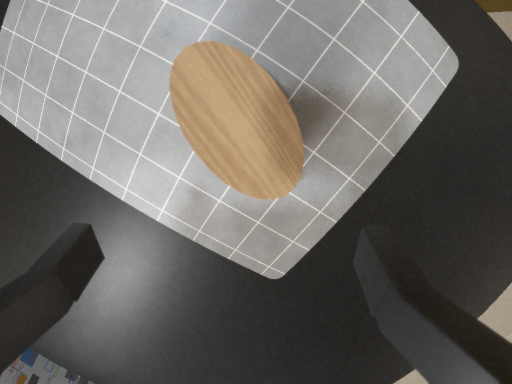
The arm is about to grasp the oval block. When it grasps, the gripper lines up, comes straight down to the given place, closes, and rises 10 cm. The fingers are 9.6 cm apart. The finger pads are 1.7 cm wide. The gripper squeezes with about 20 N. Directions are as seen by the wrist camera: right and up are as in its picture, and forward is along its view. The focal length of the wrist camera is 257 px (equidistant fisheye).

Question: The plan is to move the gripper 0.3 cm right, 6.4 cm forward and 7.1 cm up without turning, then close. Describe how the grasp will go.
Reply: It's held firmly, and lifts cleanly.
